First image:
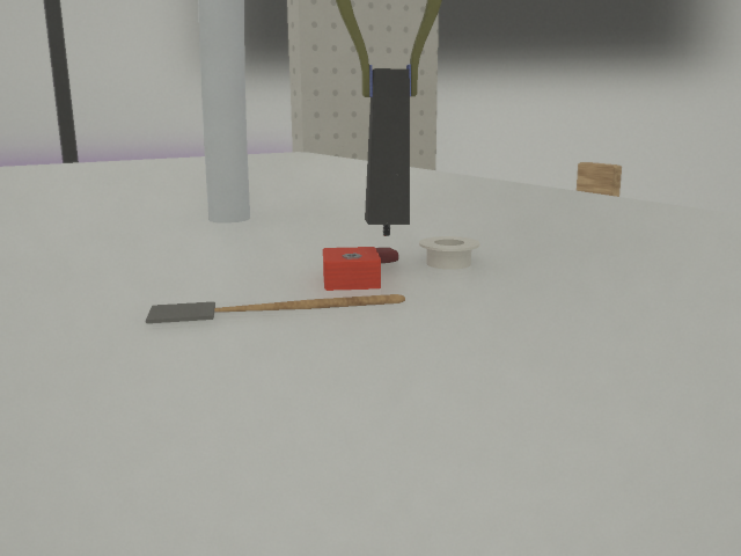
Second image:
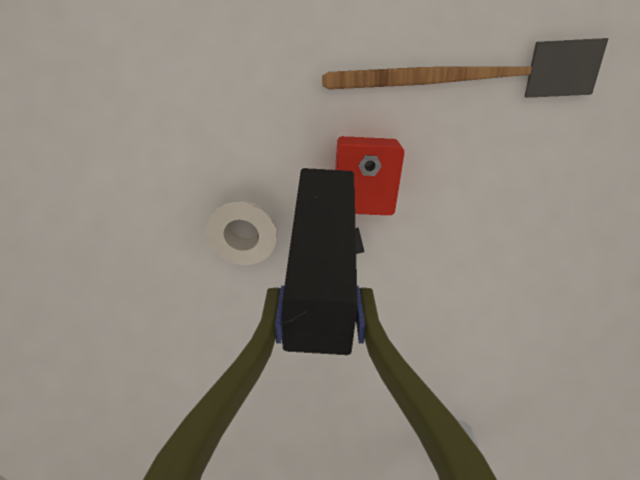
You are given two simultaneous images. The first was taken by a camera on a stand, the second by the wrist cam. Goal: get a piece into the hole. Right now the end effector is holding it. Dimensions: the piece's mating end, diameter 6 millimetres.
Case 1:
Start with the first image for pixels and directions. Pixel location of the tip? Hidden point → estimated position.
[386, 235]
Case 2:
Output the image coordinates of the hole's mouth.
[351, 255]
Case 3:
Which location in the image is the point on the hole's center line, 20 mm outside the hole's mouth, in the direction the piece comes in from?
[351, 227]
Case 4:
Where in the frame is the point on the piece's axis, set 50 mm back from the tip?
[388, 166]
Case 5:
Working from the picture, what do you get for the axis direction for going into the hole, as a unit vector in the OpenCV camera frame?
[0.01, 0.97, 0.24]
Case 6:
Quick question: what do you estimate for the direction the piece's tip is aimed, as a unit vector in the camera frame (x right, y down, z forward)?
[-0.02, 0.98, 0.20]
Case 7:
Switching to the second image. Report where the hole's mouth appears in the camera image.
[370, 165]
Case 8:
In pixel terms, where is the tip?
[326, 187]
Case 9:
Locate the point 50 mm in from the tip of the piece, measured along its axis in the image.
[324, 228]
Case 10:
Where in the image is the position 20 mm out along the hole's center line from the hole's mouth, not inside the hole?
[373, 177]
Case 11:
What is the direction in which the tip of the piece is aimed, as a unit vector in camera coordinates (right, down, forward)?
[0.04, -0.52, 0.85]
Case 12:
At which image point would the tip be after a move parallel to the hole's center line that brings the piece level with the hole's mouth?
[326, 180]
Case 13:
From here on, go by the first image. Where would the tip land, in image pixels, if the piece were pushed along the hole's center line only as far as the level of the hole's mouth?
[386, 251]
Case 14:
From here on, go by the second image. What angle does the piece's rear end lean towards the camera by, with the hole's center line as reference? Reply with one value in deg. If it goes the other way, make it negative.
-1.7
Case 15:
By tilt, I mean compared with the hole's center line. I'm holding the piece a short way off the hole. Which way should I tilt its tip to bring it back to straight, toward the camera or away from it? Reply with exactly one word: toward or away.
away
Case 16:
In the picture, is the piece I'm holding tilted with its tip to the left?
No
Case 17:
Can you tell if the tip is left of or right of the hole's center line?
Left
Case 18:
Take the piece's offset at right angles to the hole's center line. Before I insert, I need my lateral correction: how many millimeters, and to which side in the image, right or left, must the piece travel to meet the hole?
28.0 mm, right
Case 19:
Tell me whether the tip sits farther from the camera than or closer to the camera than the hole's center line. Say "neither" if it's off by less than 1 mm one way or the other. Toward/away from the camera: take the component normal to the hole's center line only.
Farther
